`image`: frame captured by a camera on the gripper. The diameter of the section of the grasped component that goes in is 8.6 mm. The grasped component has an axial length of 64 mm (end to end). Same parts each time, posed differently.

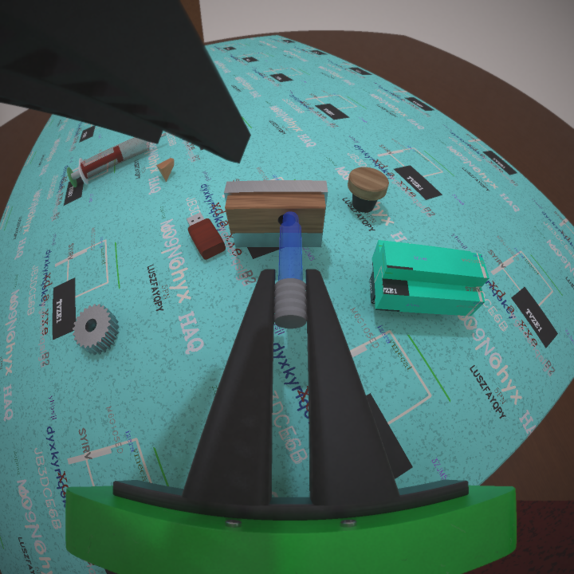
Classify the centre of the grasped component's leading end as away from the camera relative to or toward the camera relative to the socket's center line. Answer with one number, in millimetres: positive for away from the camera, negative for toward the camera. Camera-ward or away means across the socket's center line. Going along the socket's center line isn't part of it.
-4.5
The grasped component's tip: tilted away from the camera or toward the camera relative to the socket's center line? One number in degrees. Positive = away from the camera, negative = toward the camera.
0.0

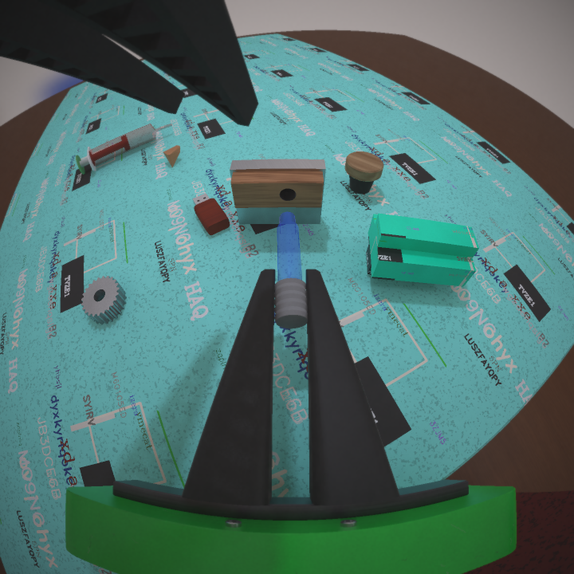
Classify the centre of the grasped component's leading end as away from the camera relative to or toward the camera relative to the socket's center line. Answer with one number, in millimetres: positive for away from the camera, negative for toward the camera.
-2.9
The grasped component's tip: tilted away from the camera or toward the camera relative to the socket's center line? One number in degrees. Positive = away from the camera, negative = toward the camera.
0.3

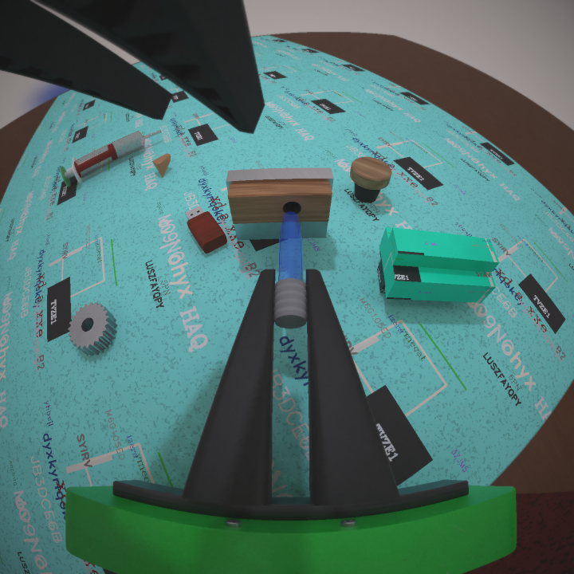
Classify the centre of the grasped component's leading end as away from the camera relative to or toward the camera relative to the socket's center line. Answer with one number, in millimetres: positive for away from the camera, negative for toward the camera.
4.1
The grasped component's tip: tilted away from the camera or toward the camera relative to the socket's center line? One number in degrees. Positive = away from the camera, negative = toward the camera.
-0.5

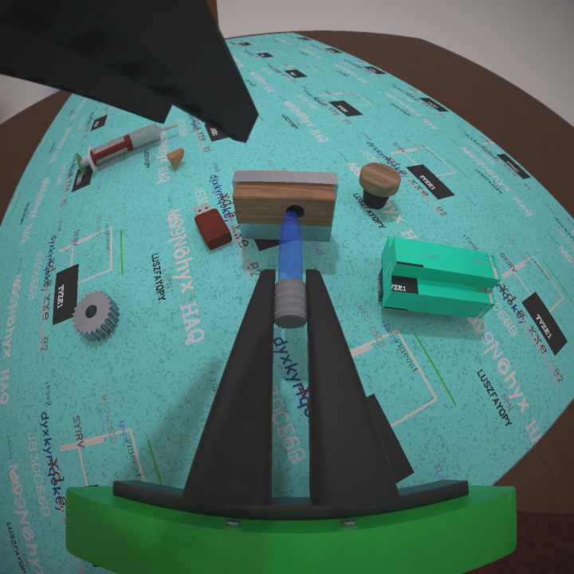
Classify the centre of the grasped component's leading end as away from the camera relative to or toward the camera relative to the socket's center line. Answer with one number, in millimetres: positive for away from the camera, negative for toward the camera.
1.9
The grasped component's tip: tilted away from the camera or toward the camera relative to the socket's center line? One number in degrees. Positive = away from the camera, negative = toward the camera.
0.2

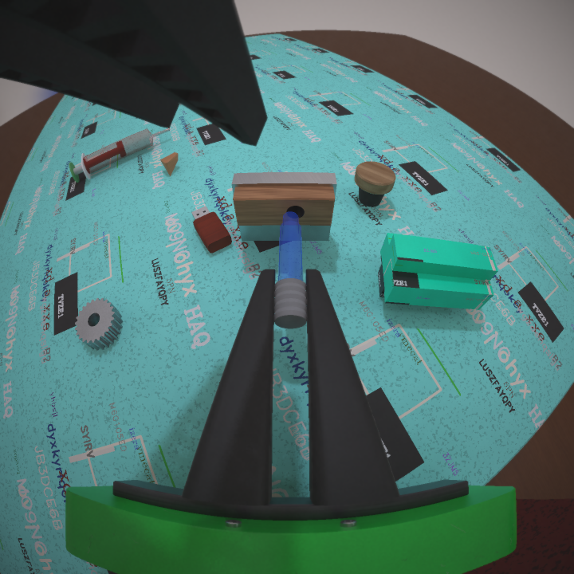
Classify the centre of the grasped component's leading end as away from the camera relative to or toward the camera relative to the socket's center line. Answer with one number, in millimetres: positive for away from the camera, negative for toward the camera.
0.0
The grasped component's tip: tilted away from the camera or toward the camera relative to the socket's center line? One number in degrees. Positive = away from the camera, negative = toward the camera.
0.0
